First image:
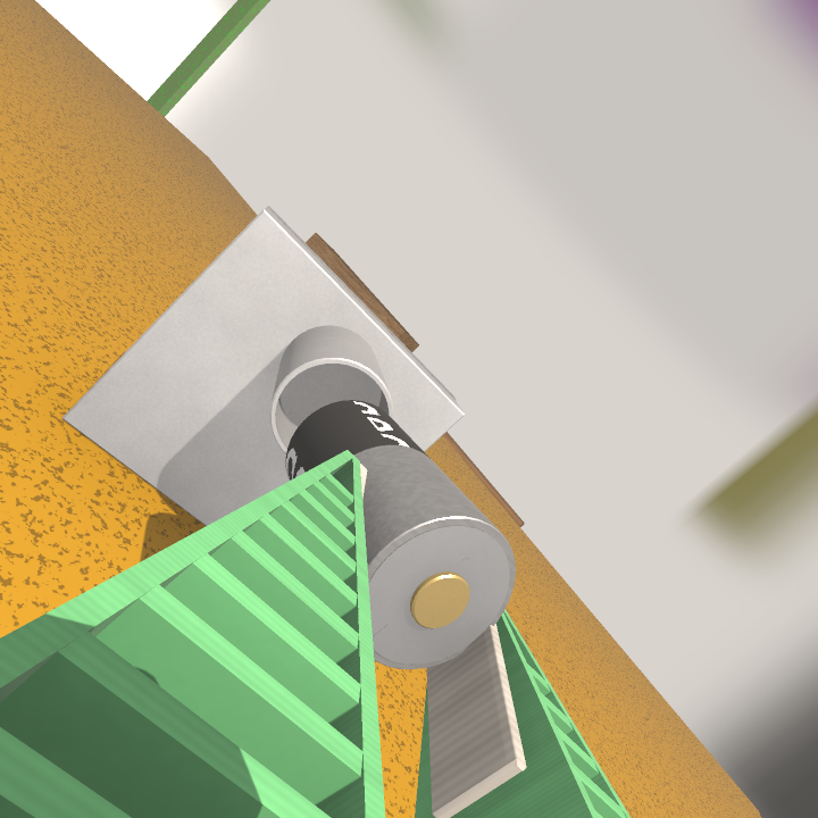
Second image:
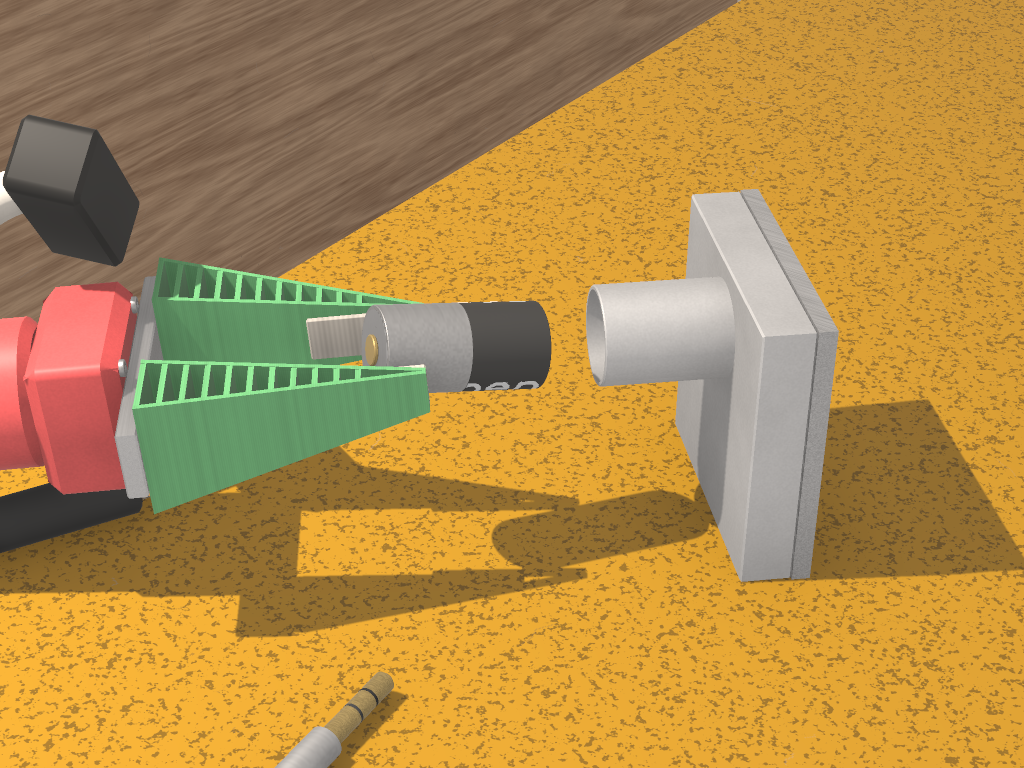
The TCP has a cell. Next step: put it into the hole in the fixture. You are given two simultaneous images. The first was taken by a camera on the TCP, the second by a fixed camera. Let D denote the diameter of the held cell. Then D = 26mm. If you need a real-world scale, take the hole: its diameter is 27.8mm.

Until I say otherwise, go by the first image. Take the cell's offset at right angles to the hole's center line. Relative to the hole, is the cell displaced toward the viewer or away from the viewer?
Away from the viewer
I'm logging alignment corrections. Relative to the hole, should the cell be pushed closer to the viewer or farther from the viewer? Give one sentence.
It should be pushed closer to the viewer.
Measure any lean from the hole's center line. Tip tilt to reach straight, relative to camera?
2° away from the camera.
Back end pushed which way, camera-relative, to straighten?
Toward the camera.
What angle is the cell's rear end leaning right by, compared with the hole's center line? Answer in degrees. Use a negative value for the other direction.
13
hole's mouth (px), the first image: x=332, y=418
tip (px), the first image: x=345, y=455
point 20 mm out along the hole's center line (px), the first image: x=335, y=450
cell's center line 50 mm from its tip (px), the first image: x=438, y=597
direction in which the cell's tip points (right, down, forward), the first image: [-0.36, -0.34, 0.87]
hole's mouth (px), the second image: x=595, y=335
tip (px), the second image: x=535, y=344
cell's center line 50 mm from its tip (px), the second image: x=373, y=350
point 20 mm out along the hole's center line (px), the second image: x=529, y=340
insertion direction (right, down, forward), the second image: [0.99, -0.07, 0.15]
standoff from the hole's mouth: 18.7 mm
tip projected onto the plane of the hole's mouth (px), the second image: x=597, y=340
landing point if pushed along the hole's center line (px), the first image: x=341, y=425
